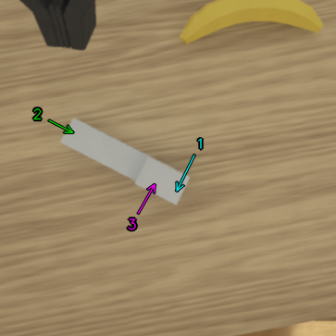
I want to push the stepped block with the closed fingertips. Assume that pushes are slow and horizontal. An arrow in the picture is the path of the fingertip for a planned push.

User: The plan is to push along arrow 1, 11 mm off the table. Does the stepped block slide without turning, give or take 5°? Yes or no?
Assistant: No
